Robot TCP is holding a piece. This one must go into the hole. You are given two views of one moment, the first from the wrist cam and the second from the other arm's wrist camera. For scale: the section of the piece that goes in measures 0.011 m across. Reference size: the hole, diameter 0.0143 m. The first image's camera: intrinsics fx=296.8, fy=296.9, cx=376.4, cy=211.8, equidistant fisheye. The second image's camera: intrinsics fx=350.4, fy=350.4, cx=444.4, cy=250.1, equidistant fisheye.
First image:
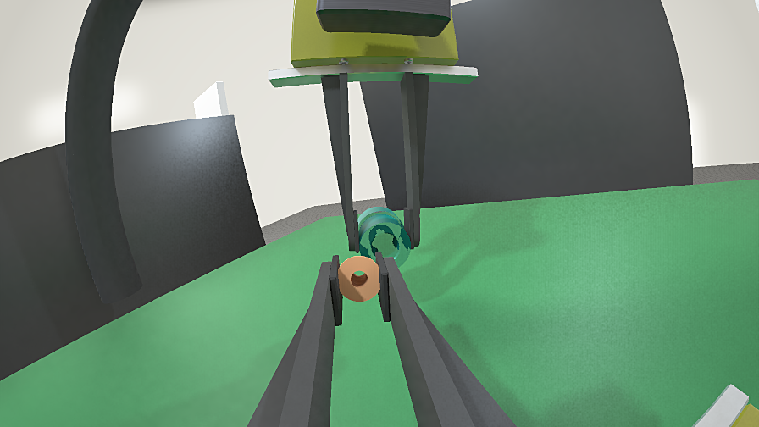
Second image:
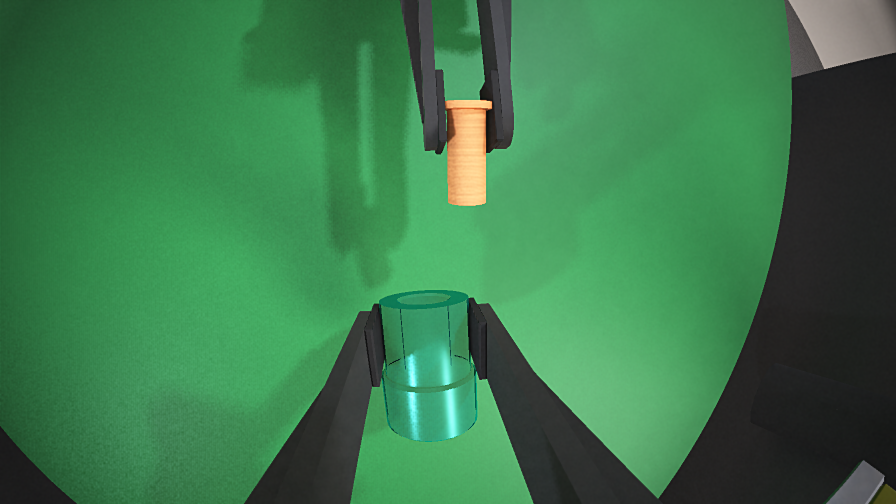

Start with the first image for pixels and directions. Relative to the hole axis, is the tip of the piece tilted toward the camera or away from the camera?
Away
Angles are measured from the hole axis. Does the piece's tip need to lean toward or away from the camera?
It needs to lean toward the camera.
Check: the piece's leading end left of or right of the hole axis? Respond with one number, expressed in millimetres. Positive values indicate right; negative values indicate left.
-13.9
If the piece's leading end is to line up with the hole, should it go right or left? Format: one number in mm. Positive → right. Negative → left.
13.9
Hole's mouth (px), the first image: [385, 247]
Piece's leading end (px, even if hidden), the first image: [359, 269]
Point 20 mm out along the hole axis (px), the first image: [390, 260]
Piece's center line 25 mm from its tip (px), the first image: [359, 277]
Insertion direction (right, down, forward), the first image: [-0.09, -0.18, 0.98]
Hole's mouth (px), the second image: [423, 298]
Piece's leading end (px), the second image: [466, 201]
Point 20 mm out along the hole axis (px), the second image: [419, 229]
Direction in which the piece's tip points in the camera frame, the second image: [0.02, 0.95, 0.32]
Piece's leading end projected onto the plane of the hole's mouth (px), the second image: [471, 295]
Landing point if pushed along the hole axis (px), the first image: [357, 249]
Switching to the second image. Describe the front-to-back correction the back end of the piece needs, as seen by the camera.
Leaning away from the camera
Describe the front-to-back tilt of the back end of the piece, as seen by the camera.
Leaning toward the camera
